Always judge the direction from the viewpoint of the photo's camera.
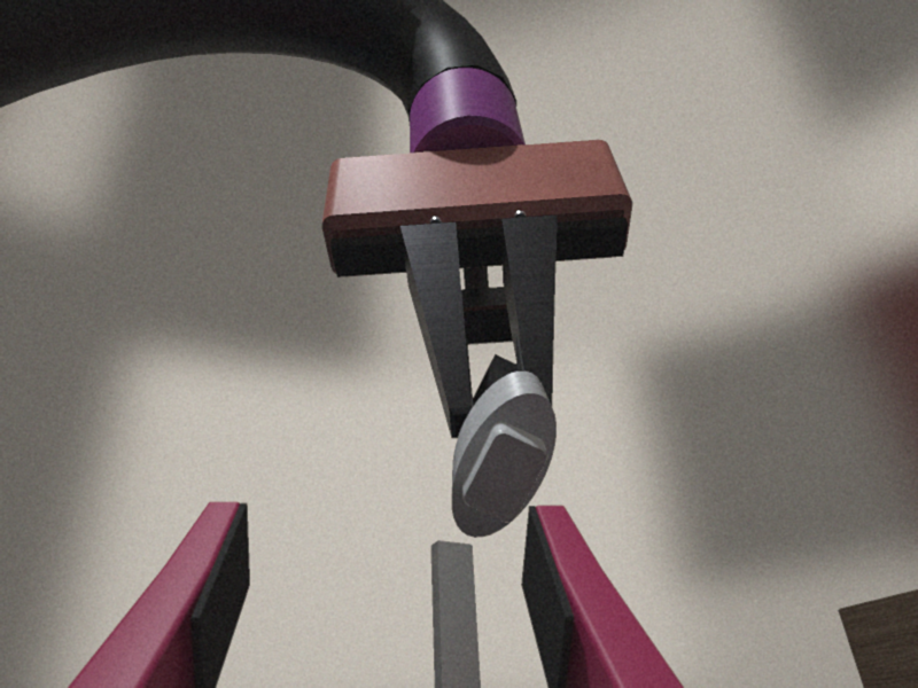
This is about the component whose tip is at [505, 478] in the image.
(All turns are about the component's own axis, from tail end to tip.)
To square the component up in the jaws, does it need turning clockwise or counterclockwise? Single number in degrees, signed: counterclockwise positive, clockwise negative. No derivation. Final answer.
30
